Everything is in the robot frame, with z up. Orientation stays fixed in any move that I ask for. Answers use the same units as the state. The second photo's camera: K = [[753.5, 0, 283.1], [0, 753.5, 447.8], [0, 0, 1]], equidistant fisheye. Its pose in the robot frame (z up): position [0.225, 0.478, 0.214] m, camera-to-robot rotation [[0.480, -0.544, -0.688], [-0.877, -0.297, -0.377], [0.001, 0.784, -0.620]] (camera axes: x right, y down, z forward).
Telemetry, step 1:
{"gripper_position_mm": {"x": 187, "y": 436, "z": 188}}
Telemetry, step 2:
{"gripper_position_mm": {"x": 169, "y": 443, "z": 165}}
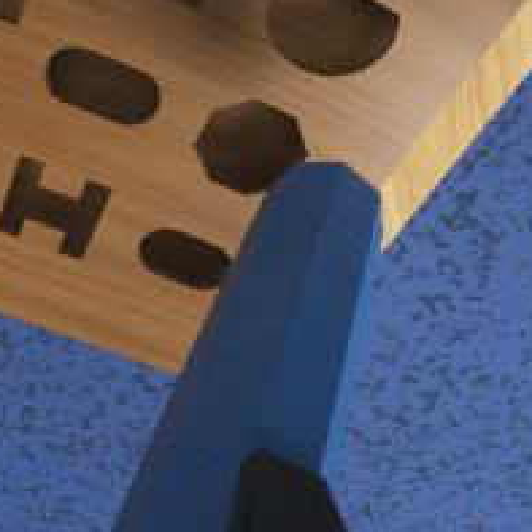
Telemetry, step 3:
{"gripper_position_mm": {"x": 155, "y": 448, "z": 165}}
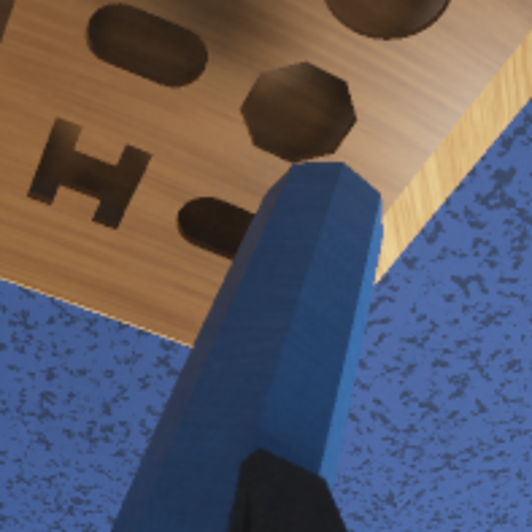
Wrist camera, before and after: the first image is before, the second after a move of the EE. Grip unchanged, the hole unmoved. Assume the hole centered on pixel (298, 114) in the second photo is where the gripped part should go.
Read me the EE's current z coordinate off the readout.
165 mm
